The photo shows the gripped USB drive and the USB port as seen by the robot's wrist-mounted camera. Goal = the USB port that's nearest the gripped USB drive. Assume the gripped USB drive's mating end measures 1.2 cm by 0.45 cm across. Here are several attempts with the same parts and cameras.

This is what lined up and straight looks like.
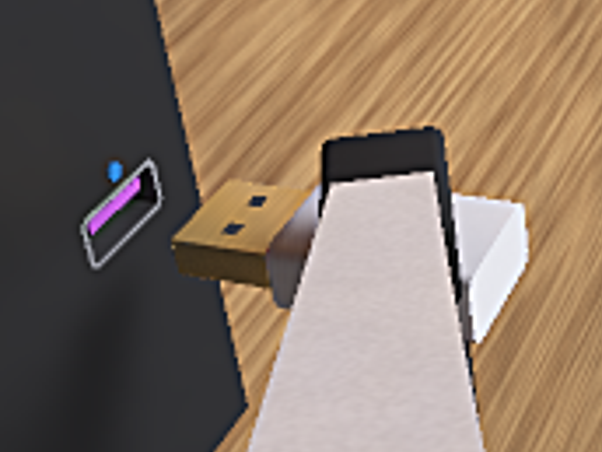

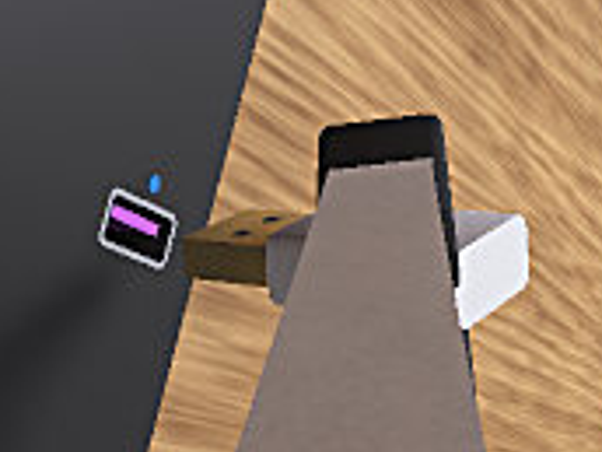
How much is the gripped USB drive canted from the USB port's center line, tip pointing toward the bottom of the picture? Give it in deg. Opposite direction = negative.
3

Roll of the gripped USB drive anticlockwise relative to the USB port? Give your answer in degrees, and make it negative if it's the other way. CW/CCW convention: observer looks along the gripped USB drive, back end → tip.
31

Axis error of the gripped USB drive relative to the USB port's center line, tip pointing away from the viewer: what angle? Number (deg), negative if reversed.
8

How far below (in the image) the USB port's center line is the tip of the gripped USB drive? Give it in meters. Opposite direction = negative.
0.0000

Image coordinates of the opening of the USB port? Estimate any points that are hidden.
(139, 229)

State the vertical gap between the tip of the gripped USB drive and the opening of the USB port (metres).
0.0102

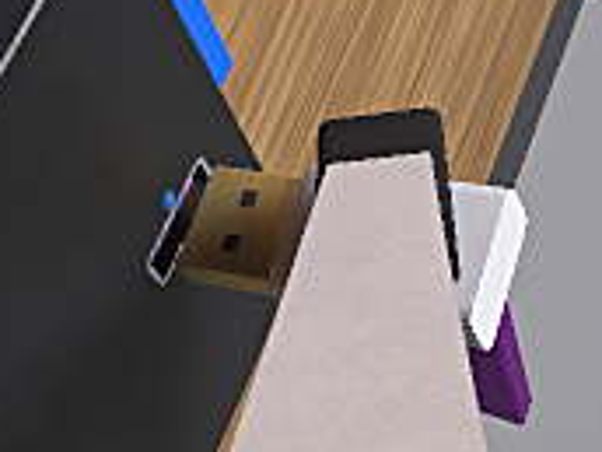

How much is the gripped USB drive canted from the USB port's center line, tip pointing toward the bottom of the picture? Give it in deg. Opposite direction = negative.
7

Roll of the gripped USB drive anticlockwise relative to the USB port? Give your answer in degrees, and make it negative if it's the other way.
-1

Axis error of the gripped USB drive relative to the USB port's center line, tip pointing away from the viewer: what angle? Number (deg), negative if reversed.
8

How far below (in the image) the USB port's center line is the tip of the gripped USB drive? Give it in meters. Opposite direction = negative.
-0.0004

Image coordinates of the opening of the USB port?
(181, 220)

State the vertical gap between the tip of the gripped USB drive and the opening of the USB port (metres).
0.0037
